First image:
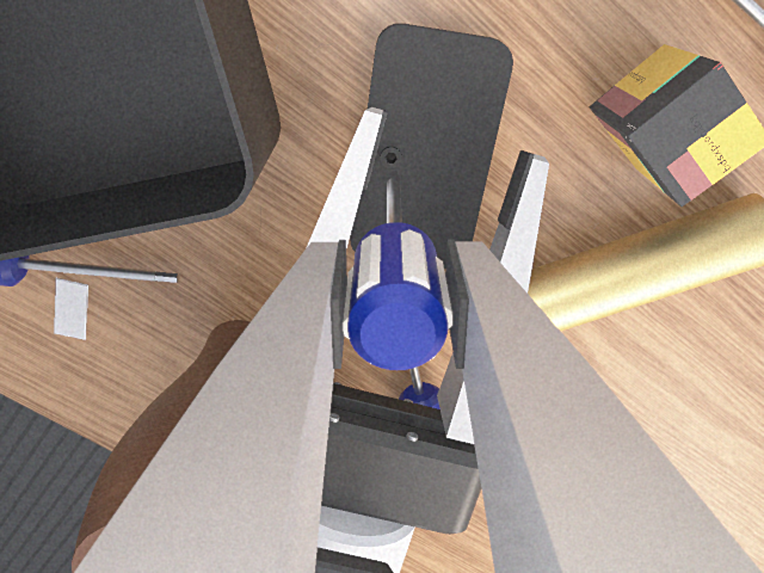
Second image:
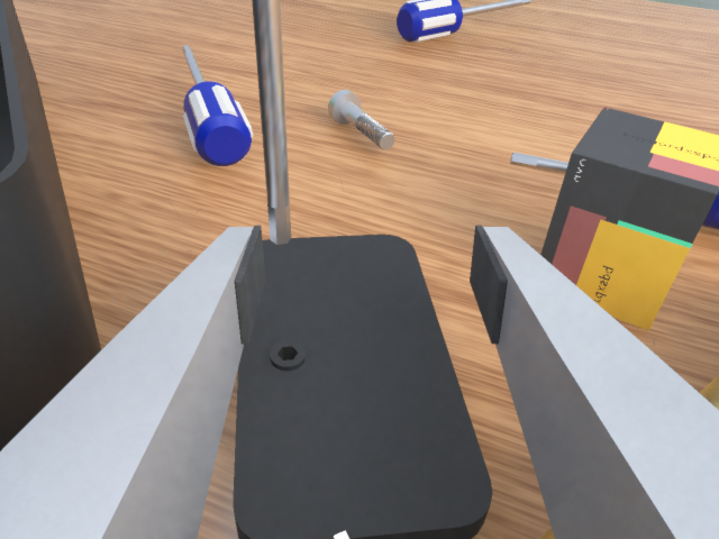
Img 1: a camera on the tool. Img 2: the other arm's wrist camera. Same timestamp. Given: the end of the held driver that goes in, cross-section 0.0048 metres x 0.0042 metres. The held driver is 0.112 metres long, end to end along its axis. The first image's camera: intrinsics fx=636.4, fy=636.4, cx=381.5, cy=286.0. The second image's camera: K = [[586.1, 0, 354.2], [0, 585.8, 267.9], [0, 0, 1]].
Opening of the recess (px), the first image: (391, 158)
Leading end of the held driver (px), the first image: (393, 176)
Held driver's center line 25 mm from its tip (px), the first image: (393, 198)
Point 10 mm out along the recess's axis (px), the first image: (391, 165)
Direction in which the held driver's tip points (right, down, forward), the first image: [0.01, -0.46, 0.89]
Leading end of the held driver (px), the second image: (280, 239)
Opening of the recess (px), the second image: (287, 353)
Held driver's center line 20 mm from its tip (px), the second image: (276, 161)
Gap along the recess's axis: 34.3 mm
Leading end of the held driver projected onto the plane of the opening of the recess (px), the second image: (286, 344)
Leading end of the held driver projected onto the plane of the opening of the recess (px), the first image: (391, 150)

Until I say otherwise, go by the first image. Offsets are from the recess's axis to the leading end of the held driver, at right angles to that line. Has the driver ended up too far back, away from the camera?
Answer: No

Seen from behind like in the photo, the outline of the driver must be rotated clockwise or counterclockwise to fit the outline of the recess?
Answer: clockwise

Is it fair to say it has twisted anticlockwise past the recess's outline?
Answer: Yes

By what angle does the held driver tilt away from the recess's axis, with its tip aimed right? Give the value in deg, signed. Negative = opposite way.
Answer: 0

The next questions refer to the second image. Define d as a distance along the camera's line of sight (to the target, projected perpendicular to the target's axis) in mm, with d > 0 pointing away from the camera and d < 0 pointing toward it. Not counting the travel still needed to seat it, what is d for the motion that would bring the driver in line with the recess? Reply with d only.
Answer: -3.2

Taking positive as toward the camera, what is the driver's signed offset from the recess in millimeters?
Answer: -3.2 mm
